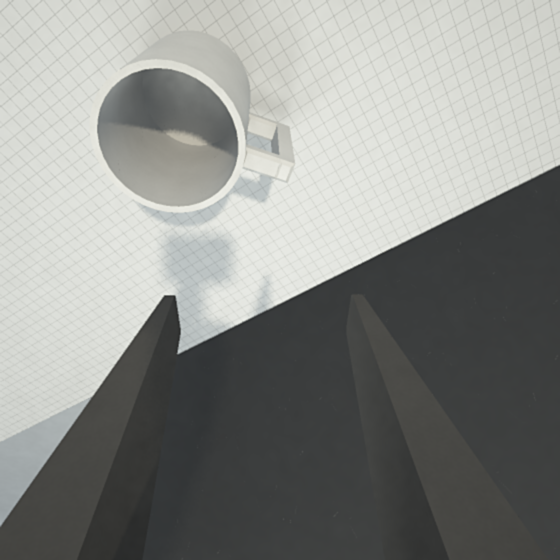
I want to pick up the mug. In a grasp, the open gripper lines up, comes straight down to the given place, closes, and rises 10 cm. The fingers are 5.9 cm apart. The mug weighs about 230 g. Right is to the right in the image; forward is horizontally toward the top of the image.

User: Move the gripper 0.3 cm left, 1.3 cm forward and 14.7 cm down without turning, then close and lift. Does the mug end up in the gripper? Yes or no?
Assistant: Yes

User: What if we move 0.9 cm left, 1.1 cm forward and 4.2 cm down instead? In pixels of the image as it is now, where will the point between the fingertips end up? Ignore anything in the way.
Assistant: (240, 225)

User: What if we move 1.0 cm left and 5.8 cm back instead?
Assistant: (242, 417)

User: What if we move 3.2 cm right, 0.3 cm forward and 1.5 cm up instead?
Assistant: (363, 334)

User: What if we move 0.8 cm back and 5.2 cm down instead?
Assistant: (264, 251)
